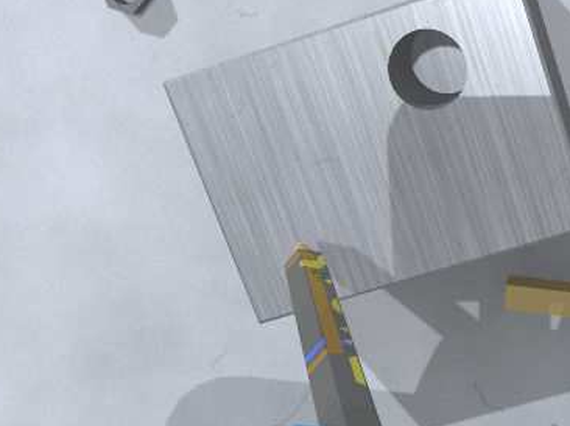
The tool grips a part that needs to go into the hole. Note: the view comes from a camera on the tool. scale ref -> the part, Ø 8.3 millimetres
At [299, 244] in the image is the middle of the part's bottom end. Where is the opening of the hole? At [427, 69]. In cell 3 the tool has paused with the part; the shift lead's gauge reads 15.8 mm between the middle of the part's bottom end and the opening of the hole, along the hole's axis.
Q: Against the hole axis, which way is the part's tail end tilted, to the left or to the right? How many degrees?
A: right, 18.6°

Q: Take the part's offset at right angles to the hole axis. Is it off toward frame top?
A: No

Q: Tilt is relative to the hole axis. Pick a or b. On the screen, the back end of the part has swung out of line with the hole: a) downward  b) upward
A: a

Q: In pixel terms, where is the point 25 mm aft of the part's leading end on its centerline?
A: [310, 281]

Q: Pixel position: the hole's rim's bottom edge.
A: [428, 110]

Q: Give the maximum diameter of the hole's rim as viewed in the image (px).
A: 82 px

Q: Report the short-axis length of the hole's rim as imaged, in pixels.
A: 78 px

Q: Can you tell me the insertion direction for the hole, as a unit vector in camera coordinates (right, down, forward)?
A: [0.07, -0.31, 0.95]

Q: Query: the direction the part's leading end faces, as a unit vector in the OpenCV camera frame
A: [-0.25, -0.33, 0.91]

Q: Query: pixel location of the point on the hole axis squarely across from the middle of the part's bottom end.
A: [414, 78]

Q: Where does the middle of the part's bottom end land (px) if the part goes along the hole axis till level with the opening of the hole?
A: [319, 225]
